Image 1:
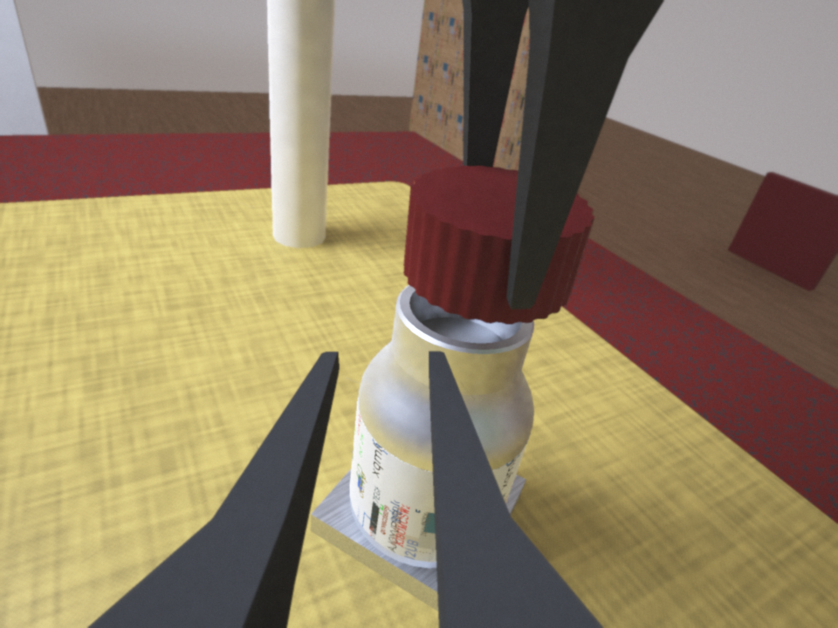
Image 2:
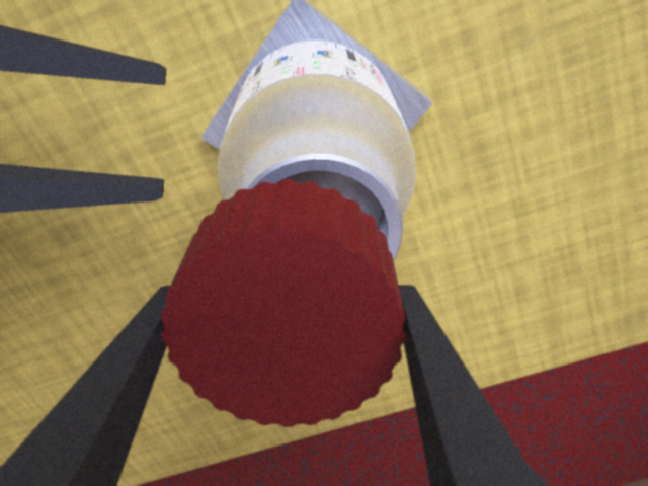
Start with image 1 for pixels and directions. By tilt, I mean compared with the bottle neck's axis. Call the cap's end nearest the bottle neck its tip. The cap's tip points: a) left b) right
b

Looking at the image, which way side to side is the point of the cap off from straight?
Right

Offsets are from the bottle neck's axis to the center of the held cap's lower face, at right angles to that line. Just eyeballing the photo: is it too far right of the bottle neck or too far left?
It's too far right.

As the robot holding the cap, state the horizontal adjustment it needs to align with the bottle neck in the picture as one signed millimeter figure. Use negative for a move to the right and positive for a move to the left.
+3.8 mm

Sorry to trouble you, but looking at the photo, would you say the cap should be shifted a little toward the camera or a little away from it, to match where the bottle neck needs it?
away

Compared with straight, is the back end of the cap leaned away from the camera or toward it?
Toward the camera

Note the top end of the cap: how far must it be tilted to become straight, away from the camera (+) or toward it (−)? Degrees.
2.1°
